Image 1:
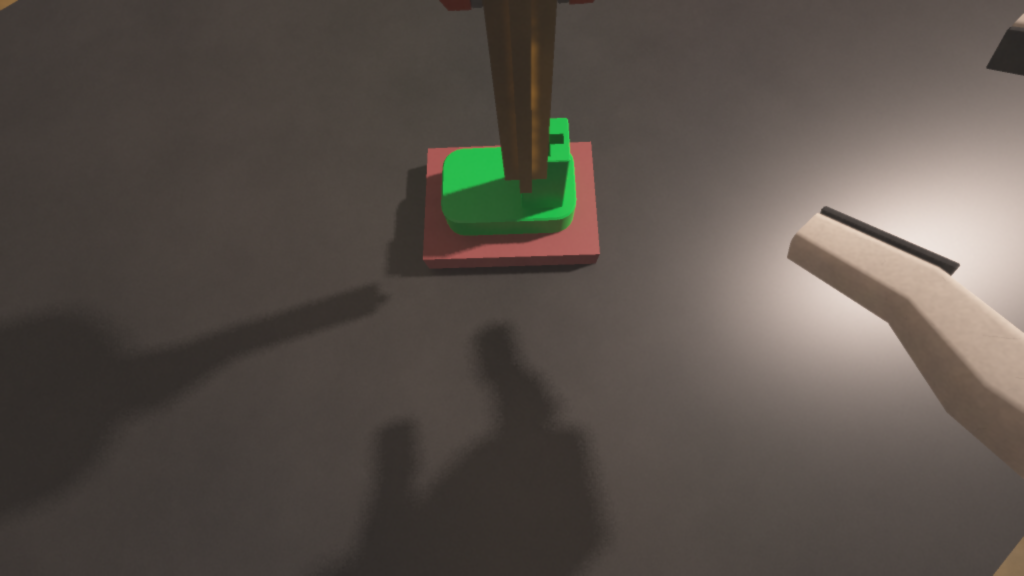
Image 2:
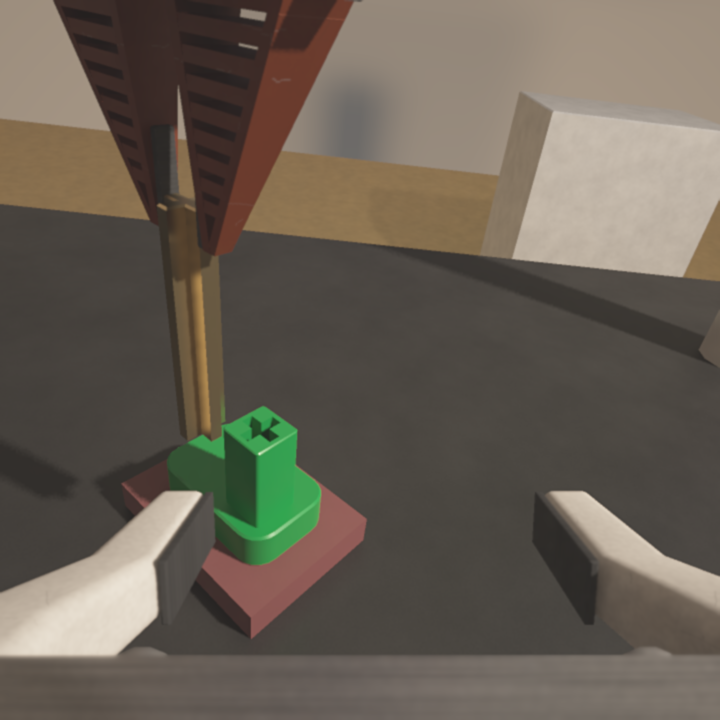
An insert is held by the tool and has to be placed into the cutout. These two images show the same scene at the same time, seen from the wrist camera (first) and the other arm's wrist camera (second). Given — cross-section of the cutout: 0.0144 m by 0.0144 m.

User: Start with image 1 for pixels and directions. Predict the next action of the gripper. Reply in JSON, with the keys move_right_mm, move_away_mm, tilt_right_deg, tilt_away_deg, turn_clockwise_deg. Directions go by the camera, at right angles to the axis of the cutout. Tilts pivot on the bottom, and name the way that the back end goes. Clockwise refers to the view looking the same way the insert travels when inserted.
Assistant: {"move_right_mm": 6.3, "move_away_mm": 17.9, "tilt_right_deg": 0, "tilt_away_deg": 0, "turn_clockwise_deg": 0}
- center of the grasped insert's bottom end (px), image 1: (525, 175)
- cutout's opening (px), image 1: (544, 139)
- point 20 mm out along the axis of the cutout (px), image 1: (545, 100)
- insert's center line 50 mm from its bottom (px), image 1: (521, 57)
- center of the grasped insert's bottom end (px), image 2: (203, 429)
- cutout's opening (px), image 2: (260, 428)
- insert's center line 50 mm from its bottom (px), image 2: (193, 287)
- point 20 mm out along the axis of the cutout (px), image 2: (260, 381)
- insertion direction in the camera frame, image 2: [-0.11, 0.83, 0.55]
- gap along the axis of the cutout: 5.5 mm
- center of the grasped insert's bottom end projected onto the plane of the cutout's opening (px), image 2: (204, 441)
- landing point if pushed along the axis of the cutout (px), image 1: (525, 183)
